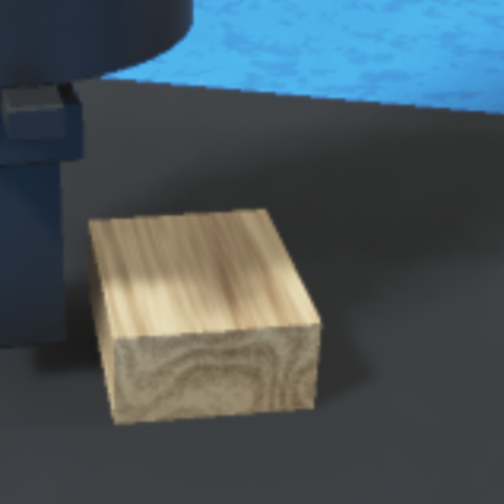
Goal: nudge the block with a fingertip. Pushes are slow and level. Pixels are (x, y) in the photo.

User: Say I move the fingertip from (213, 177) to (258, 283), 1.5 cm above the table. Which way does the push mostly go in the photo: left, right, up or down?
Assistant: down

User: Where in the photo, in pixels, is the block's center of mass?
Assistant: (195, 309)

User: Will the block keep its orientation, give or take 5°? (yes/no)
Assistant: no
